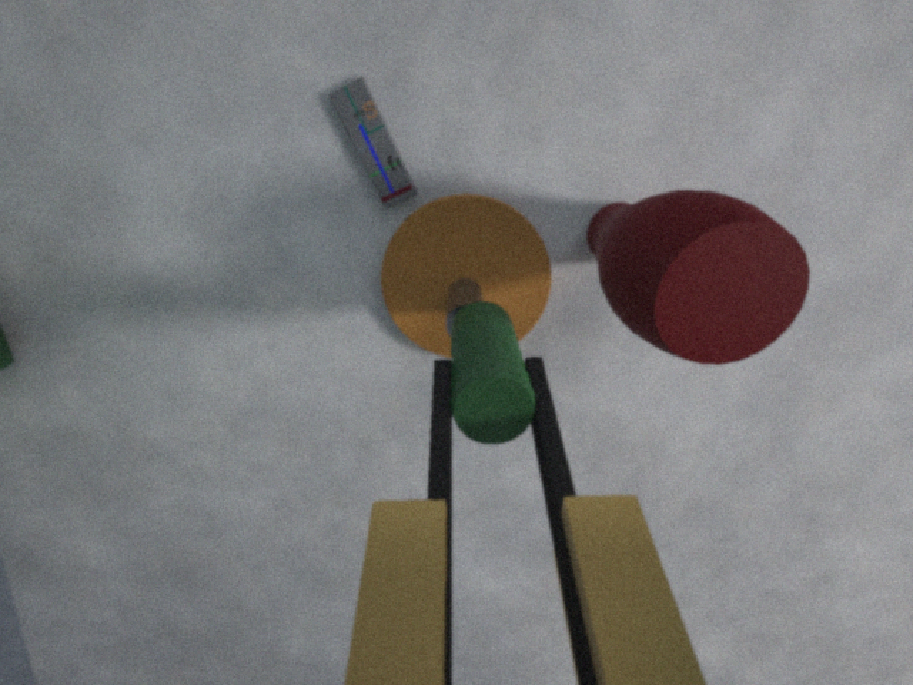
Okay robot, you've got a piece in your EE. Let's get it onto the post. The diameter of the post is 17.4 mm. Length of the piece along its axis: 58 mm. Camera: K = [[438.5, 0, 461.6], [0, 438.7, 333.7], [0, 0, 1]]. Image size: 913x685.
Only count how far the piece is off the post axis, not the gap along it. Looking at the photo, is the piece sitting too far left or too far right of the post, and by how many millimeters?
Too far right, 6.2 mm
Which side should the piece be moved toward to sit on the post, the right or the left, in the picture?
left
